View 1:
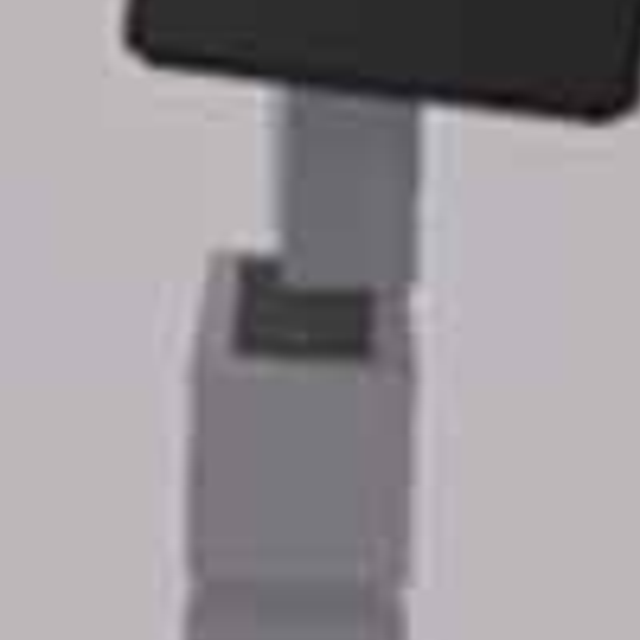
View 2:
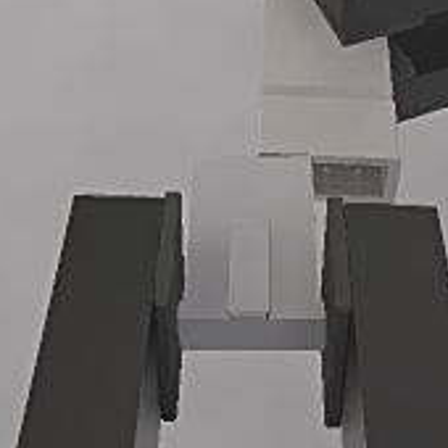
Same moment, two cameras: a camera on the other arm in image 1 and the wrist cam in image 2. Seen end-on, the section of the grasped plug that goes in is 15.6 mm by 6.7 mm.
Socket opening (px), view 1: (305, 306)
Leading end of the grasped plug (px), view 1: (337, 243)
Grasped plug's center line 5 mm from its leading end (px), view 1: (339, 151)
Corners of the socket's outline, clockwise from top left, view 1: (240, 257), (373, 261), (381, 363), (226, 358)
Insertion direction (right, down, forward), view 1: [-0.03, 0.99, 0.11]
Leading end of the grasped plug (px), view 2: (254, 170)
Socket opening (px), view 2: (327, 179)
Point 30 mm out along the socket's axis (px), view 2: (337, 423)
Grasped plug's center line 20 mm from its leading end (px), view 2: (251, 321)
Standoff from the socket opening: 0.3 mm
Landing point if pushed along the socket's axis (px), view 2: (254, 168)
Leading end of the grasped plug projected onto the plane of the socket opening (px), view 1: (337, 249)
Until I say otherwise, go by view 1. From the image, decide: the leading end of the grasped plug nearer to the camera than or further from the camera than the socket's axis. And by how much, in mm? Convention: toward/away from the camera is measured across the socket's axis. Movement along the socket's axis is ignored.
Further, 10.0 mm
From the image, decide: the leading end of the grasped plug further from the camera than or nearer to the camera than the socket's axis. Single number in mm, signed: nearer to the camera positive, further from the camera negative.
-10.0
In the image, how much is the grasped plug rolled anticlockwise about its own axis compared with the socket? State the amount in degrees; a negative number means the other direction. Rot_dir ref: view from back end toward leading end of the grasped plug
5
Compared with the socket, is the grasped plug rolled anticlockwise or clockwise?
Anticlockwise
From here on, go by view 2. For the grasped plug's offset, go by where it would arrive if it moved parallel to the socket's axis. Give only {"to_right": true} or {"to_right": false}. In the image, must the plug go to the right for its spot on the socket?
{"to_right": true}
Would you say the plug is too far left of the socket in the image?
Yes
